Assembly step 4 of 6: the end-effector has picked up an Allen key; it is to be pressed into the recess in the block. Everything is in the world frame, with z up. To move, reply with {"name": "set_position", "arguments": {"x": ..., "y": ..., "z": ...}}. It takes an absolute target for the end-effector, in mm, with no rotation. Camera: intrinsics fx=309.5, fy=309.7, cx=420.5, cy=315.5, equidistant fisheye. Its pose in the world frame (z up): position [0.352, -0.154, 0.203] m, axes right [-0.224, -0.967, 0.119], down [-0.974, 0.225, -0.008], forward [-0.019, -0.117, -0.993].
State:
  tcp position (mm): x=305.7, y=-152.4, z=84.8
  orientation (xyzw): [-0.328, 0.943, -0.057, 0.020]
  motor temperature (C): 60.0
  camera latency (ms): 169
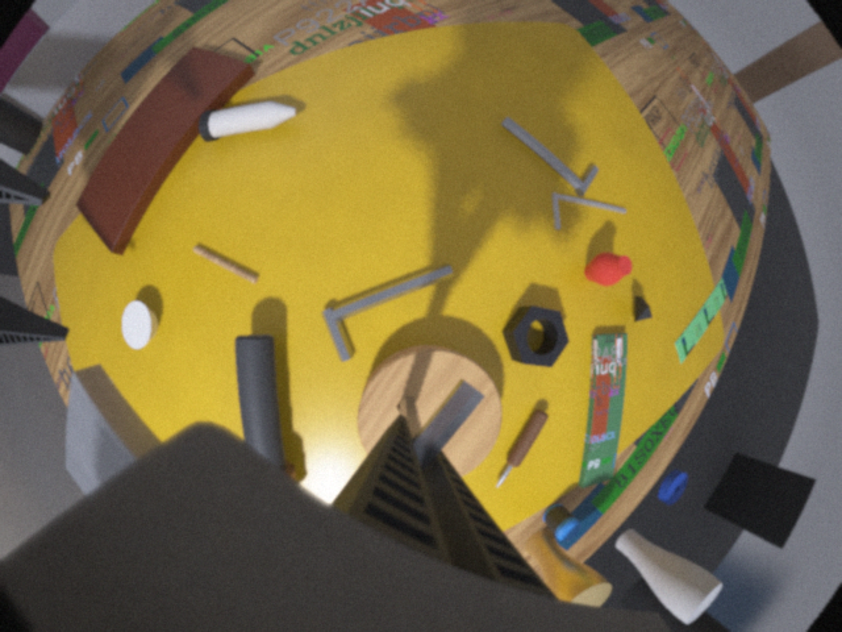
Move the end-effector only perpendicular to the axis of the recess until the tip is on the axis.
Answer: {"name": "set_position", "arguments": {"x": 303.7, "y": -150.4, "z": 84.8}}
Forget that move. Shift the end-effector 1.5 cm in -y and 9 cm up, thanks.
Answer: {"name": "set_position", "arguments": {"x": 305.7, "y": -167.4, "z": 174.8}}
